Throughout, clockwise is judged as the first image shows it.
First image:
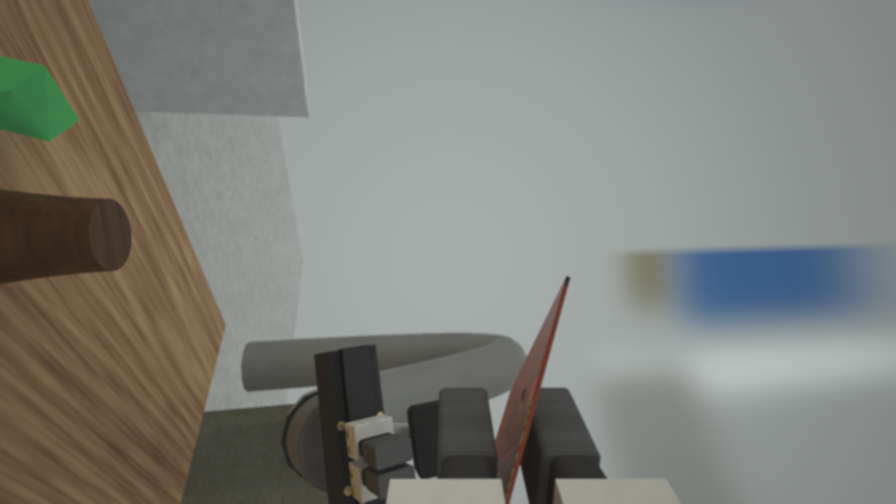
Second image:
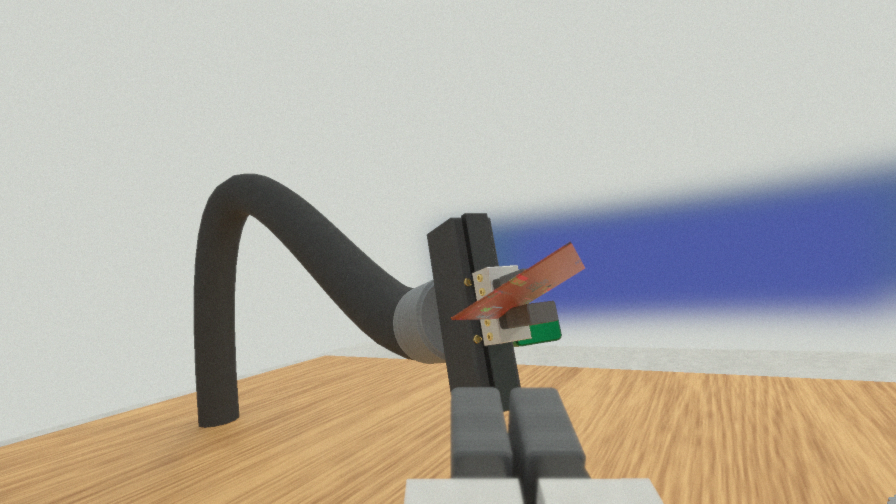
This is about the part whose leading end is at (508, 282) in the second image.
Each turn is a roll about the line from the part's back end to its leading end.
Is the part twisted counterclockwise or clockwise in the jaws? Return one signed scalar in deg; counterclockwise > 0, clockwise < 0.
-21
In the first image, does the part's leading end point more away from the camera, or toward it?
away
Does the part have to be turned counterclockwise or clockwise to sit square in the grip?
counterclockwise
